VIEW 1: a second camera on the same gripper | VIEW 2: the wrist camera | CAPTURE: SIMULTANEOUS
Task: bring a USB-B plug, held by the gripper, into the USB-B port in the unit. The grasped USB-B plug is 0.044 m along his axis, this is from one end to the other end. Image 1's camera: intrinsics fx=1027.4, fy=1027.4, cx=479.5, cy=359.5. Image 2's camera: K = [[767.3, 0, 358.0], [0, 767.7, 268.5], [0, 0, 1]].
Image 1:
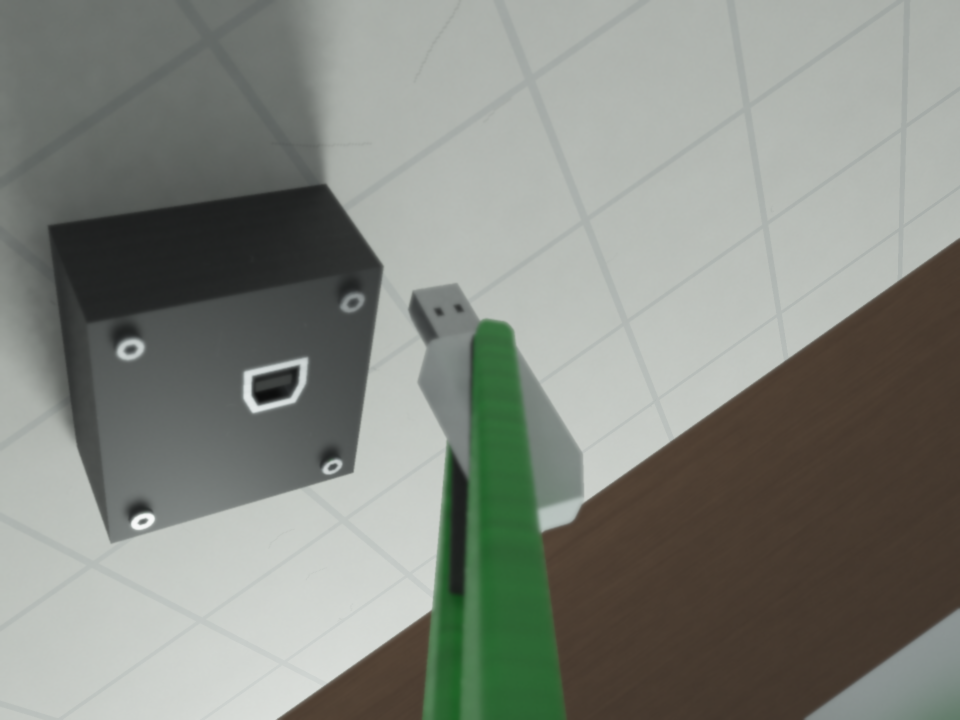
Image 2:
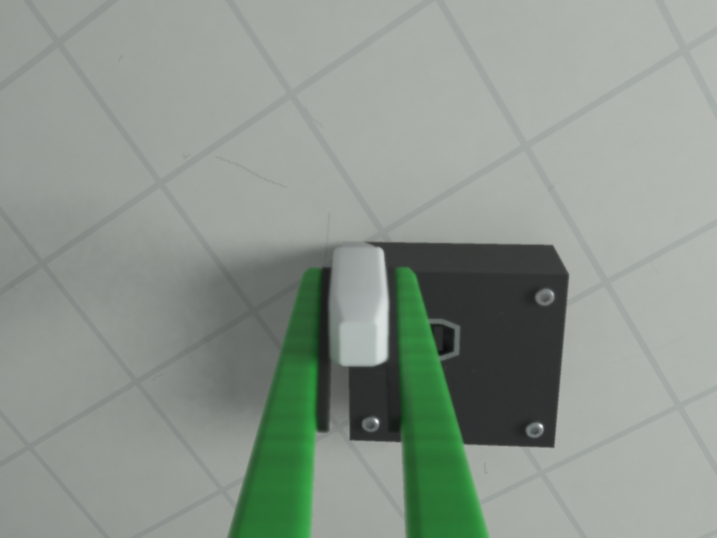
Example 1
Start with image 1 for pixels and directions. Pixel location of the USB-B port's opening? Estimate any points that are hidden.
(275, 386)
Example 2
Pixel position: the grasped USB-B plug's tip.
(430, 301)
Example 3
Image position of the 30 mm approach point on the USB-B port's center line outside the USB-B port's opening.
(346, 518)
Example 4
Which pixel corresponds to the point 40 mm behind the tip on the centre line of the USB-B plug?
(541, 495)
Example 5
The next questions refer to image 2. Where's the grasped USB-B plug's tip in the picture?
(358, 257)
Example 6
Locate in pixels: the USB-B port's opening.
(438, 339)
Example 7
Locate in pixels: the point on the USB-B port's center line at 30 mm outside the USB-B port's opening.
(440, 398)
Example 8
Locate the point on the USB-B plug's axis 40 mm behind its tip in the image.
(358, 334)
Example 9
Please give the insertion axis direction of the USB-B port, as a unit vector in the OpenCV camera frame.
[0.08, -0.32, 0.94]
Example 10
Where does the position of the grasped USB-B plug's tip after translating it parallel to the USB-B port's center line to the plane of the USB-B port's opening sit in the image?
(360, 248)
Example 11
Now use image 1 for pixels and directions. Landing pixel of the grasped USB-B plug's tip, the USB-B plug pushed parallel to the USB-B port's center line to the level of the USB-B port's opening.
(411, 275)
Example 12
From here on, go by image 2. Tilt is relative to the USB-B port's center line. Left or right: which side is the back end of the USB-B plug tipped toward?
Right
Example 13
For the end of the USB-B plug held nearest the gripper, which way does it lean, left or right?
right
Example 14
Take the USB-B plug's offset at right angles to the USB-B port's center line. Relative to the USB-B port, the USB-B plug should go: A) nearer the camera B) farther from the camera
B
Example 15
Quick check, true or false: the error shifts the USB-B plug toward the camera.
True
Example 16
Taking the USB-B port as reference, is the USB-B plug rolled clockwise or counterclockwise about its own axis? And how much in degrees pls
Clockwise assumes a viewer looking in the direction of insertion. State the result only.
Clockwise, 1°
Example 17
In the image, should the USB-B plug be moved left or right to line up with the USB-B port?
Right
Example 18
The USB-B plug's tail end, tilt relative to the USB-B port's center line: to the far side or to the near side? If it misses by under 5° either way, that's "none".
none
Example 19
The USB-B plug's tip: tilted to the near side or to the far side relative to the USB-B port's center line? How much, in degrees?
Near side, 2°
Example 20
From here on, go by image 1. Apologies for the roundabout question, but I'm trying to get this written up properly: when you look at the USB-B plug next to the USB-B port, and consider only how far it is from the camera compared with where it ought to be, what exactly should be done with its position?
Move it farther from the camera
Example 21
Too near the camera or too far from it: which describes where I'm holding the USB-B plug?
Too near the camera.
